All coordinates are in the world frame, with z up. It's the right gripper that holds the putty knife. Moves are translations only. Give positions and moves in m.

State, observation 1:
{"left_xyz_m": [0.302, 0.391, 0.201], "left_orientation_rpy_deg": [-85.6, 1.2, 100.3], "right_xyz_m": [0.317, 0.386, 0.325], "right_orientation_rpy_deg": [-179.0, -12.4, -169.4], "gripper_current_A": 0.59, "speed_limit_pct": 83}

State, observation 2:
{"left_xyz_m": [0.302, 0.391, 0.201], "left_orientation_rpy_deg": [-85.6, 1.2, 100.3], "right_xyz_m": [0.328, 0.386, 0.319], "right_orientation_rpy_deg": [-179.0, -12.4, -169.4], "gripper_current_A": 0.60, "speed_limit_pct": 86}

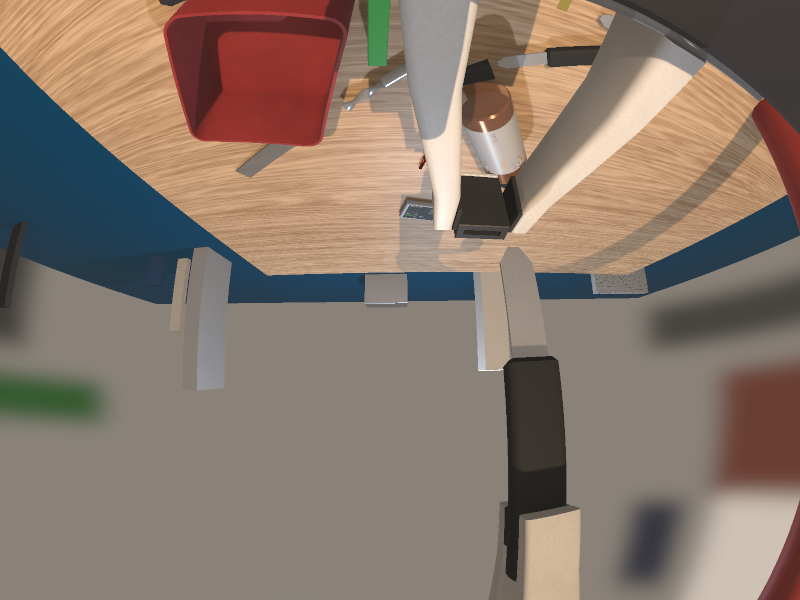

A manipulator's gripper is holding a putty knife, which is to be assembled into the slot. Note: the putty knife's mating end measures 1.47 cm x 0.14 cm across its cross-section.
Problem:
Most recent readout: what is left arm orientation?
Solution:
[-85.6, 1.2, 100.3]
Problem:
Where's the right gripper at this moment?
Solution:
[0.328, 0.386, 0.319]
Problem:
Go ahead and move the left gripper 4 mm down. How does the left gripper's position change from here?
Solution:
[0.000, 0.000, -0.004]
